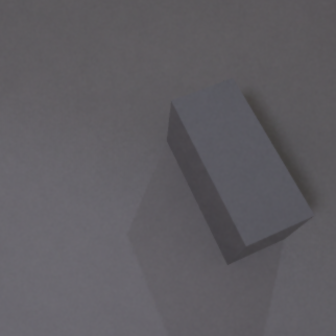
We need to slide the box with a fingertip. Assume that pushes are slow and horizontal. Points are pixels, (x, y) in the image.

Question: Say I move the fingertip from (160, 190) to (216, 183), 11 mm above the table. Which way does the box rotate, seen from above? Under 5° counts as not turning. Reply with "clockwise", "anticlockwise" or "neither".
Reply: neither
